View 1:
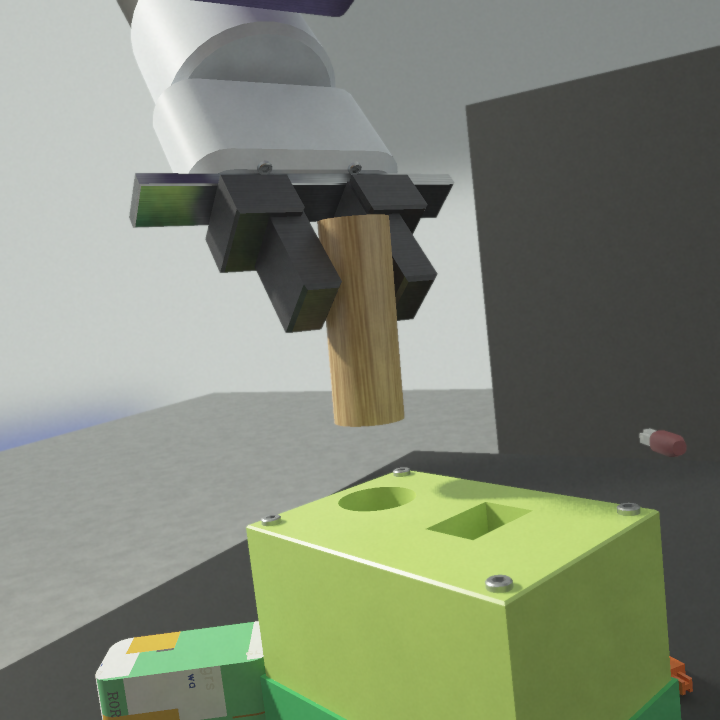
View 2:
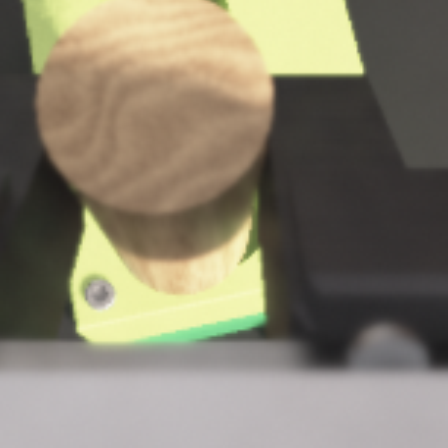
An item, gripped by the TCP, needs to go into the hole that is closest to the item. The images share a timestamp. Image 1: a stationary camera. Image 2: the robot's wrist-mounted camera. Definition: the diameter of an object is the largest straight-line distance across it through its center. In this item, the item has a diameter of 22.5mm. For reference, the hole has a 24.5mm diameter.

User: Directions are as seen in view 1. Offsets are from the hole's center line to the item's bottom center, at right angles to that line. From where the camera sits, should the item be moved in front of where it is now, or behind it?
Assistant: in front
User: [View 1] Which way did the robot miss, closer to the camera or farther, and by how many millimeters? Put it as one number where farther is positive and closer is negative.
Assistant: +9.6 mm
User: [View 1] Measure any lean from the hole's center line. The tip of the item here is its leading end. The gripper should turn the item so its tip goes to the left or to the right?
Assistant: So the tip goes to the right.
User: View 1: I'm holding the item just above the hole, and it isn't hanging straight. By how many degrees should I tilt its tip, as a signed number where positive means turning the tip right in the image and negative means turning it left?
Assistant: 1.8°
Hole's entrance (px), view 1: [377, 498]
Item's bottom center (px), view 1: [369, 419]
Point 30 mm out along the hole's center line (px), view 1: [366, 403]
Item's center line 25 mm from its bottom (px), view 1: [363, 342]
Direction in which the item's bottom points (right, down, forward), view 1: [0.08, 0.99, 0.09]
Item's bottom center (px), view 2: [181, 227]
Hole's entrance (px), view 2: [208, 209]
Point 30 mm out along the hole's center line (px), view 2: [213, 169]
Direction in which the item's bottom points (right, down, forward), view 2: [0.00, 0.28, 0.96]
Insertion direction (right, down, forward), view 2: [-0.04, 0.28, 0.96]
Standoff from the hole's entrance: 23.1 mm
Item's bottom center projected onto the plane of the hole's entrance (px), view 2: [181, 251]
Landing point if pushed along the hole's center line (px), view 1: [377, 489]
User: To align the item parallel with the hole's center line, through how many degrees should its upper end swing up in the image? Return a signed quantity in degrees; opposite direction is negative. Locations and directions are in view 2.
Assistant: +0.1
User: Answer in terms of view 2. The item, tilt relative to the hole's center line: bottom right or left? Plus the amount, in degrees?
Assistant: 2.1° right
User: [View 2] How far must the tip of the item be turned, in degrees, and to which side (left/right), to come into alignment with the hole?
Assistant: 2.1 degrees, left
